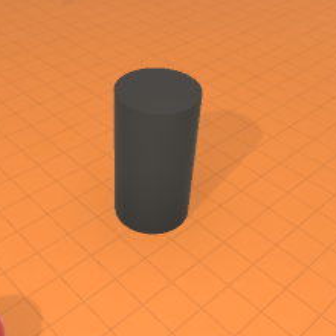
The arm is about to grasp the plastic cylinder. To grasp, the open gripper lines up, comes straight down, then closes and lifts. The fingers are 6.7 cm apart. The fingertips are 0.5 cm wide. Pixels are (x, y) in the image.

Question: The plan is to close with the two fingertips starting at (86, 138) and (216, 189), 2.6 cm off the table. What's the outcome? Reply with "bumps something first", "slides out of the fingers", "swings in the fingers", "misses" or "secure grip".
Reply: secure grip
